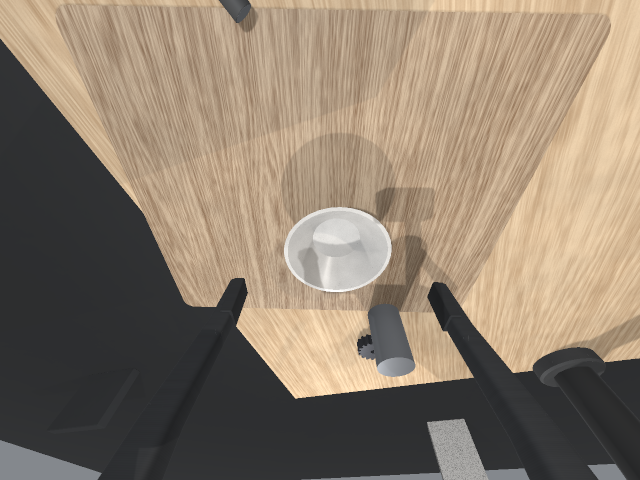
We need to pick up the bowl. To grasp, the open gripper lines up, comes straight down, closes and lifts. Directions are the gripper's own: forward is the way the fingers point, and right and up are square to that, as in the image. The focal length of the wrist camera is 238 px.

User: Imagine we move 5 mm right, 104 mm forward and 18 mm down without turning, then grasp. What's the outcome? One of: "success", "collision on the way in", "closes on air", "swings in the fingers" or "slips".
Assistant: success

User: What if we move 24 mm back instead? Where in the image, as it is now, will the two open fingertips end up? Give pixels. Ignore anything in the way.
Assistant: [233, 320] and [446, 325]

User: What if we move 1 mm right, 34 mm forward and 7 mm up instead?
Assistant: [260, 242] and [416, 246]

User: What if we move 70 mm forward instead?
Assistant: [268, 224] and [398, 227]

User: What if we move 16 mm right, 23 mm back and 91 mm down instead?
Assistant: [280, 397] and [428, 400]

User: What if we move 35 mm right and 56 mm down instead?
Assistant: [306, 340] and [455, 344]

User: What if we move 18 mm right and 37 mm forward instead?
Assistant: [285, 248] and [435, 252]

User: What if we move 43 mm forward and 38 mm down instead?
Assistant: [268, 280] and [398, 283]

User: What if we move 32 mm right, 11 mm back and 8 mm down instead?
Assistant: [299, 310] and [488, 314]
